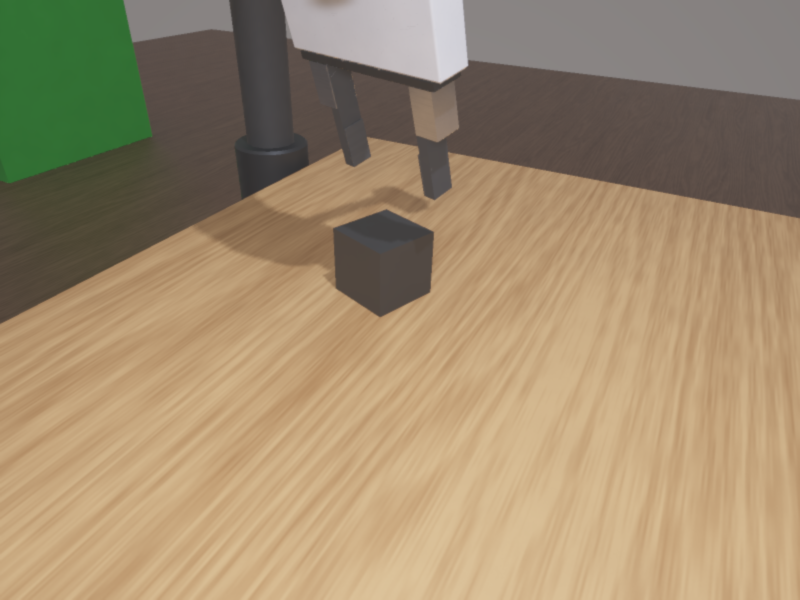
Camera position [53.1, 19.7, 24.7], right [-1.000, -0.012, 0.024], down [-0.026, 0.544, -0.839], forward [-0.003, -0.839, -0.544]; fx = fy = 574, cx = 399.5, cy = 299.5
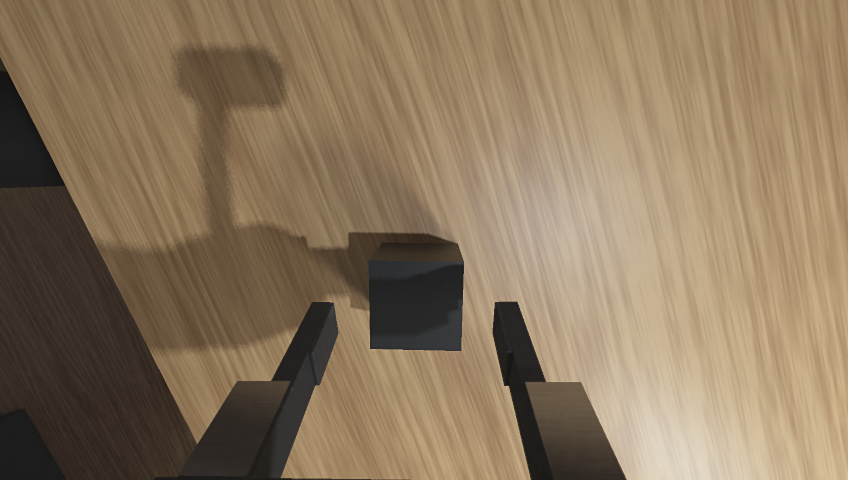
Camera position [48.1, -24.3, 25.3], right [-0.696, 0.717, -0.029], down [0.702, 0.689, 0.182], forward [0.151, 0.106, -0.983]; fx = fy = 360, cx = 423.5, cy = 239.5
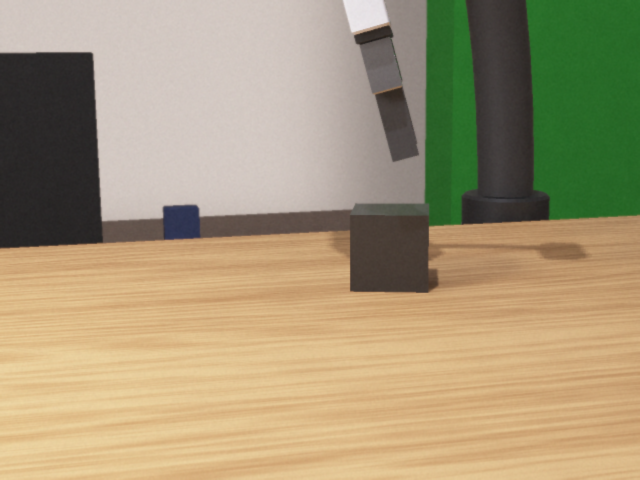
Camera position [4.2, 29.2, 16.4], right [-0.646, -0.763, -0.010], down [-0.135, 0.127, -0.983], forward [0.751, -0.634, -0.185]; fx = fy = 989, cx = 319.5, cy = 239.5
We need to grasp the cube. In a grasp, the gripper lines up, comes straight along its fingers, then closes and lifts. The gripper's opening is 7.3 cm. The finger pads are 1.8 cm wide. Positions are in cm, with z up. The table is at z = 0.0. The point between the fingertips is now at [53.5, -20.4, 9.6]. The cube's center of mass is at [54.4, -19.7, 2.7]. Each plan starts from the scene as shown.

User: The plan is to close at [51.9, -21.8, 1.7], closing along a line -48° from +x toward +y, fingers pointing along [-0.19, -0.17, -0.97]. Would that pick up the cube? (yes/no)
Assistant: yes

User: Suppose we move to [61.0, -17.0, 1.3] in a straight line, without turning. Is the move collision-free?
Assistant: No.

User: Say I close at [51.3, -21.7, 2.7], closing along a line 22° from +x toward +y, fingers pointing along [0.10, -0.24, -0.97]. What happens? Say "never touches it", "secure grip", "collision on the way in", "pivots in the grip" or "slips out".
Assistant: collision on the way in

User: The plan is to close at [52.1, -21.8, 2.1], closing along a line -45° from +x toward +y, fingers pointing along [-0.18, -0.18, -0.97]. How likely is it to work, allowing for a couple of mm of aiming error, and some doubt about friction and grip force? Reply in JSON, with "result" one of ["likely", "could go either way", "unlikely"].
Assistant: {"result": "likely"}

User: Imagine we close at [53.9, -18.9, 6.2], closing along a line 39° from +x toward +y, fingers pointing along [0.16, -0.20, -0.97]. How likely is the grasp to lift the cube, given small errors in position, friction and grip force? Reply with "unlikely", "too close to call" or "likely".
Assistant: unlikely

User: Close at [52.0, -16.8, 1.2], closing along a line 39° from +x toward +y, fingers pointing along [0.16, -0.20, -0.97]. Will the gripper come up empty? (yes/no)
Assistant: yes
